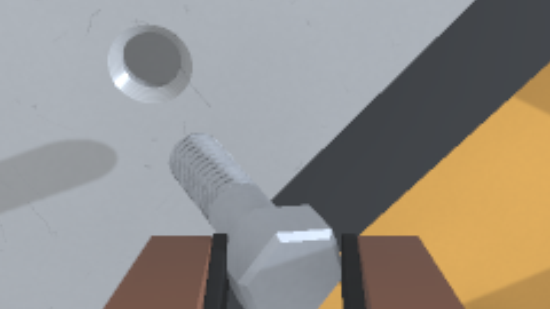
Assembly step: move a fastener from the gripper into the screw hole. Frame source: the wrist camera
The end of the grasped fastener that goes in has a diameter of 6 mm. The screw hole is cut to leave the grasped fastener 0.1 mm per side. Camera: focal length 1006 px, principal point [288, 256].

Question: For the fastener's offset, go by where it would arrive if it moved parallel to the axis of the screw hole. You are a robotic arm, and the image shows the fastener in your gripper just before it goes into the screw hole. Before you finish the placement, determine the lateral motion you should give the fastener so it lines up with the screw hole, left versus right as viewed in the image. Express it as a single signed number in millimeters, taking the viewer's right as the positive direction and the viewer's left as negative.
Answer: -7 mm
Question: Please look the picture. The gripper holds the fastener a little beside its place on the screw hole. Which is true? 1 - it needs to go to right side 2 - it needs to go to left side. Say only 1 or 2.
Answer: 2
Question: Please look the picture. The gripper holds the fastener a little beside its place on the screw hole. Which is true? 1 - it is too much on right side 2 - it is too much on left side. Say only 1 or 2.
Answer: 1
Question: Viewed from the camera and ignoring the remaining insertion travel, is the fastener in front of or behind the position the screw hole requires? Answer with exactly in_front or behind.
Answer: behind
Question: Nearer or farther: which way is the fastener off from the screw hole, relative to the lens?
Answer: Farther
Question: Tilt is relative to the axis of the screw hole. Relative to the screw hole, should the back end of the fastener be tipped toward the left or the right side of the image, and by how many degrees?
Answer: Toward the left side, 25 degrees
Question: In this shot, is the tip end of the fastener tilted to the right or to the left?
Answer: It's tilted to the left.
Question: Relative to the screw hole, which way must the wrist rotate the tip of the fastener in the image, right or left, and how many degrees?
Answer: Right, 25 degrees
